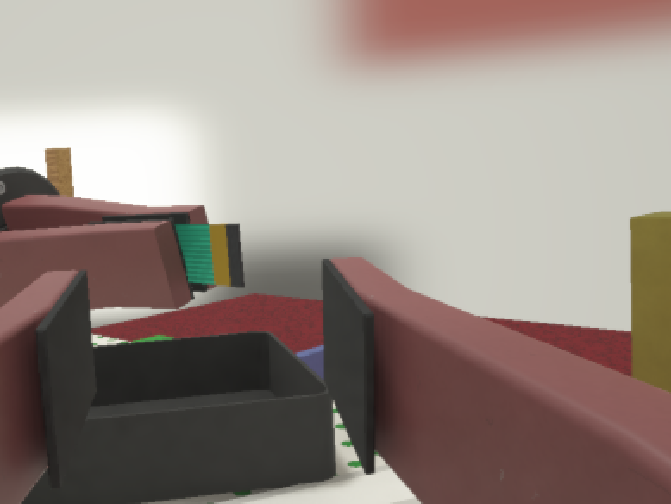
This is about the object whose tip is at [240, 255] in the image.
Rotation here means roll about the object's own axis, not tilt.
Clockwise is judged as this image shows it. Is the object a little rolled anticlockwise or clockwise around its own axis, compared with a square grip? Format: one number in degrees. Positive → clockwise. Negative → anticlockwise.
13.3
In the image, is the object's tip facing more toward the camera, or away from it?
toward
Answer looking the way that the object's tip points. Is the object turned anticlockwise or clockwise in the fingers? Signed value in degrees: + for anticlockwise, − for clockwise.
13.3
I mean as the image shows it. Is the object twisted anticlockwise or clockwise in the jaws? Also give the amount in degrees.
clockwise, 13.3 degrees
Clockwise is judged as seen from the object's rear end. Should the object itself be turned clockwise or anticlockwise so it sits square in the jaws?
clockwise
